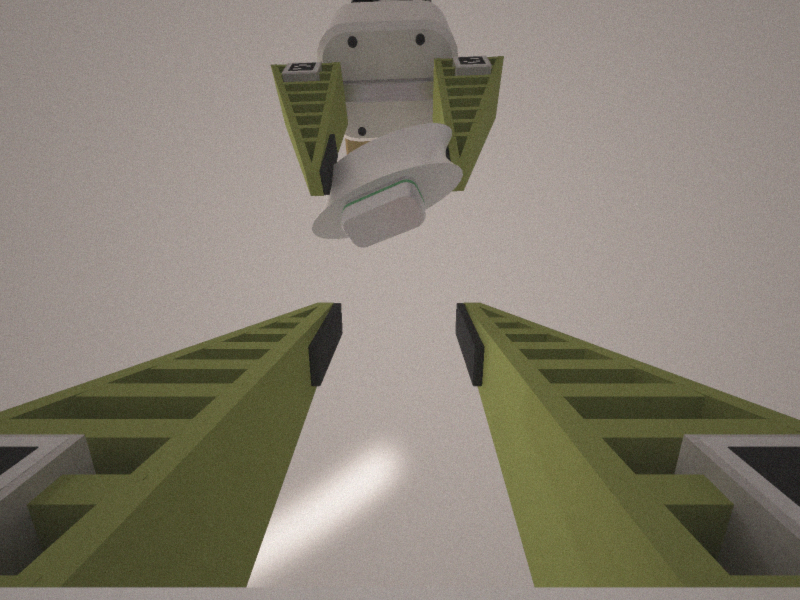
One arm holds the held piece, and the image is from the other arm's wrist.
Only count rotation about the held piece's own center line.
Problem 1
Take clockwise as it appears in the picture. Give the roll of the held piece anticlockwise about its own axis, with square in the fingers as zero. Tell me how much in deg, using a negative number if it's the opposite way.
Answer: 23

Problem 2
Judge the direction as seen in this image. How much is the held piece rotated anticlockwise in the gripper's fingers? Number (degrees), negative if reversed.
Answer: 23

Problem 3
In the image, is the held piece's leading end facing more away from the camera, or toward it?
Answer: Toward
